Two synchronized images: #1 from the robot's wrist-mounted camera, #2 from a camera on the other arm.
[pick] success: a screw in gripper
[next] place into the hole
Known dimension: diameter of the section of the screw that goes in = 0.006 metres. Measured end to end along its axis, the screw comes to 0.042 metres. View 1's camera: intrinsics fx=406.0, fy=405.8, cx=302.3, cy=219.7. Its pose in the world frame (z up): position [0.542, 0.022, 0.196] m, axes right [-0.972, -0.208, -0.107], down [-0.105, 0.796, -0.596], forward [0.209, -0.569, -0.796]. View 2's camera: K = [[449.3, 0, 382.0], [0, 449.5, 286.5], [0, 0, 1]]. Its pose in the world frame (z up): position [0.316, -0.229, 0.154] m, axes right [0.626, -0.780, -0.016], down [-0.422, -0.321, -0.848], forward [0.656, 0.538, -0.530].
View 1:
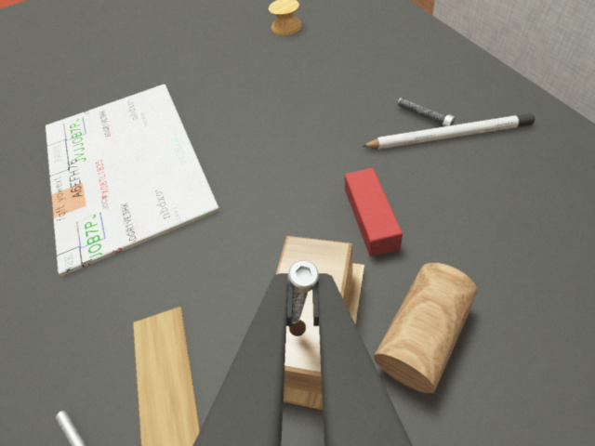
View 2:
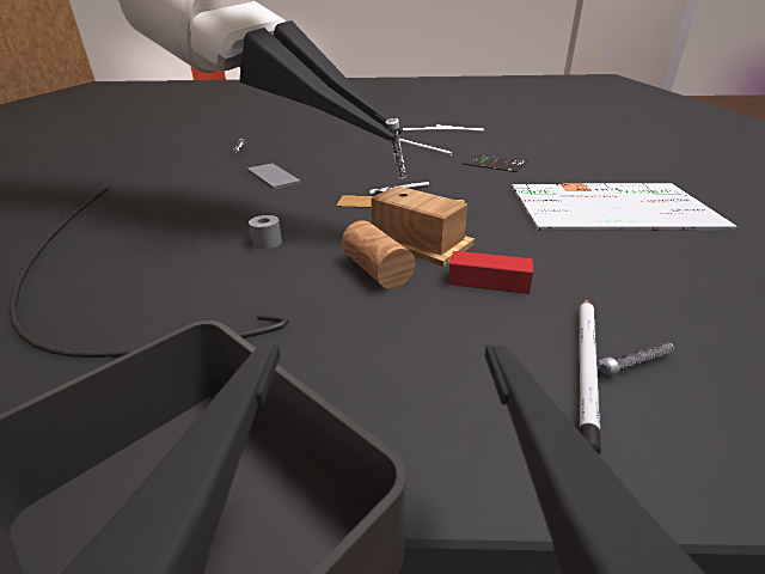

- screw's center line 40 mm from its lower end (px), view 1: (303, 275)
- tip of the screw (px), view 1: (293, 316)
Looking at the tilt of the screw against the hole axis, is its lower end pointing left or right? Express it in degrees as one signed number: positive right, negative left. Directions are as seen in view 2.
10
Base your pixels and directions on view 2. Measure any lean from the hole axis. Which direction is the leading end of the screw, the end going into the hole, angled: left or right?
right
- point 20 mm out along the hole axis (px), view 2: (403, 168)
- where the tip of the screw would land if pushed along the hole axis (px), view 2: (402, 195)
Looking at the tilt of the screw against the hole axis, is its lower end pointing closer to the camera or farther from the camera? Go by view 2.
farther
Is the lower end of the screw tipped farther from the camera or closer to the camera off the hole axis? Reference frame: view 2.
farther
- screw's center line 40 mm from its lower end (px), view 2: (392, 123)
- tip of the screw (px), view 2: (402, 177)
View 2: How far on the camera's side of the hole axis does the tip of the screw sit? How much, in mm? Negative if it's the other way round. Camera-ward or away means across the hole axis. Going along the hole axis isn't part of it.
-0.4
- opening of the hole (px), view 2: (402, 195)
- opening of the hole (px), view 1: (297, 327)
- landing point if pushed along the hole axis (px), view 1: (297, 329)
